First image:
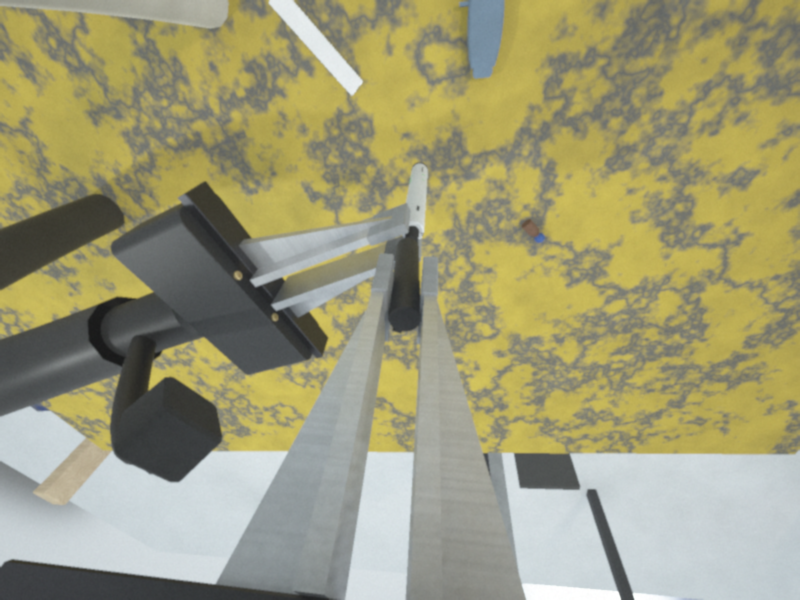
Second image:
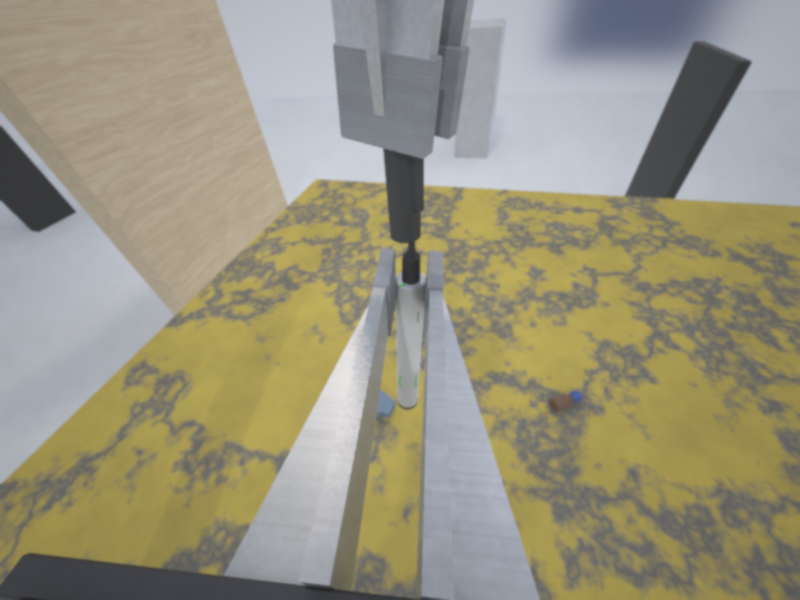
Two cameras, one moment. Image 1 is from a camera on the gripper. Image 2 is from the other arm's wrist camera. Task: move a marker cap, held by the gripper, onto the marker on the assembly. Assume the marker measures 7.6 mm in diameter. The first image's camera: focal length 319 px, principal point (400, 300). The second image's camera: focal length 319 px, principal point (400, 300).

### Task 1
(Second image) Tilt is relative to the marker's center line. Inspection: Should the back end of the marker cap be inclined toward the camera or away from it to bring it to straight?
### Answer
The back end should be inclined 5° toward the camera.
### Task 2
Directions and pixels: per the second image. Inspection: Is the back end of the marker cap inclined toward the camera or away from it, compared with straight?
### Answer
The back end is inclined 5° away from the camera.
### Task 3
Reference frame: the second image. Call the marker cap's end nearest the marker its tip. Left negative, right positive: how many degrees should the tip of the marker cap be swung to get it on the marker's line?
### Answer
-3°
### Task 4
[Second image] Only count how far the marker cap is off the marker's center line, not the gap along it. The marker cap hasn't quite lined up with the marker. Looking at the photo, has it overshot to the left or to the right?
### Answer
It has overshot to the left.
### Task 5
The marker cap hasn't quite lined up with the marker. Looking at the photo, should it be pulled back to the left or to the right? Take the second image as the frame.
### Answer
It should be pulled back to the right.
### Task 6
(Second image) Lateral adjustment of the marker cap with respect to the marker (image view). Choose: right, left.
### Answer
Right
